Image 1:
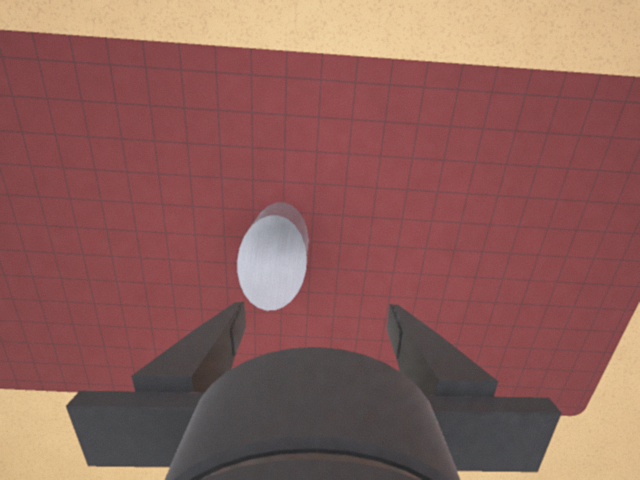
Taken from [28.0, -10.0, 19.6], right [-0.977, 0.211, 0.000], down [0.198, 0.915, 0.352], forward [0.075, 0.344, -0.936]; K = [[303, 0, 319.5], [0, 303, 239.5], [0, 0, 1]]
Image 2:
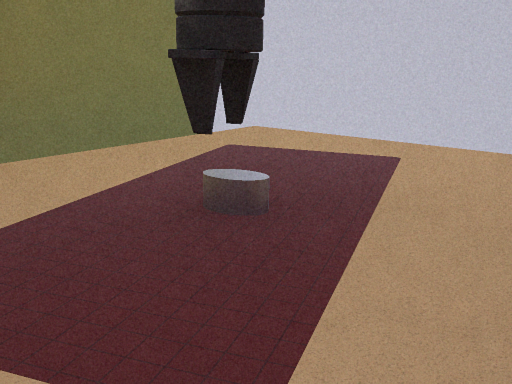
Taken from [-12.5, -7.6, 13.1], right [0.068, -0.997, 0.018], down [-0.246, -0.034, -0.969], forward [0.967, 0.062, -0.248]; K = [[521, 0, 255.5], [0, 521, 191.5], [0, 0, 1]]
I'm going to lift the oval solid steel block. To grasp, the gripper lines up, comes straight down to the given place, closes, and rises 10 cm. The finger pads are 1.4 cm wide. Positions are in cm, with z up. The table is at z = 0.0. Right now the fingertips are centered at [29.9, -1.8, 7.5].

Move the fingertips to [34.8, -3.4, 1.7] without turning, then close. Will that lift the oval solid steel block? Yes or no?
No

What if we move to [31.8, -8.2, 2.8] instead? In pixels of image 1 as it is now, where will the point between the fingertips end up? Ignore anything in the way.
[259, 175]

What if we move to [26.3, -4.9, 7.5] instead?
[384, 240]

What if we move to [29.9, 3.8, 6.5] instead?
[338, 388]

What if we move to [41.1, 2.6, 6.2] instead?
[148, 398]

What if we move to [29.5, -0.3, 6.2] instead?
[330, 323]

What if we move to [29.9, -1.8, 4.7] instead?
[317, 286]

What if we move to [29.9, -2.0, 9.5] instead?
[316, 341]
